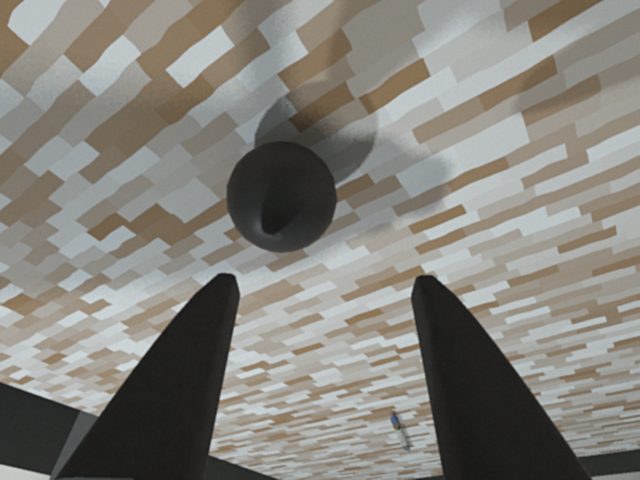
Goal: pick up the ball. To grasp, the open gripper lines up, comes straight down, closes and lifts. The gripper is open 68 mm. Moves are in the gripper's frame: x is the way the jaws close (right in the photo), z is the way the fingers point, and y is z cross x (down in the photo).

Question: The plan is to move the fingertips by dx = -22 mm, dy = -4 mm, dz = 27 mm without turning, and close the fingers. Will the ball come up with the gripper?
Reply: No.

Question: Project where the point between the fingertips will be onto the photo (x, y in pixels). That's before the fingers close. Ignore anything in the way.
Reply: (276, 229)

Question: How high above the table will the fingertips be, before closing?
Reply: 47 mm
